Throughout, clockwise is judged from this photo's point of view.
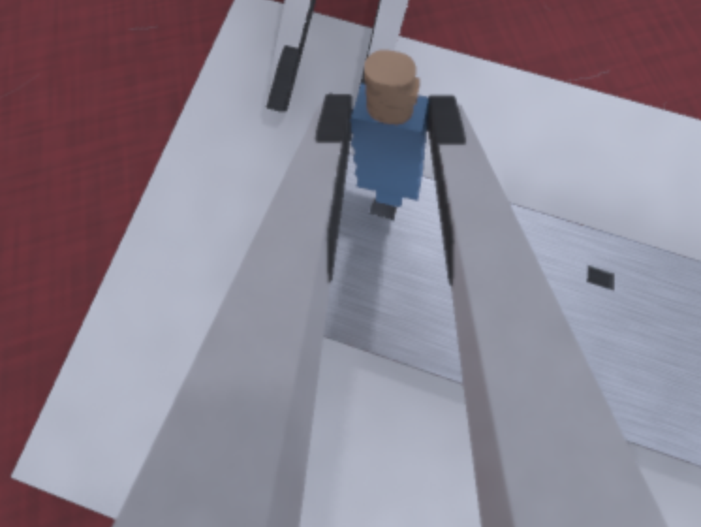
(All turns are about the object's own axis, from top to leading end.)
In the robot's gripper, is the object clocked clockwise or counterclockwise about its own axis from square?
clockwise

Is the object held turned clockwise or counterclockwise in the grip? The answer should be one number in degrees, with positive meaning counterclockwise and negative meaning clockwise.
-12
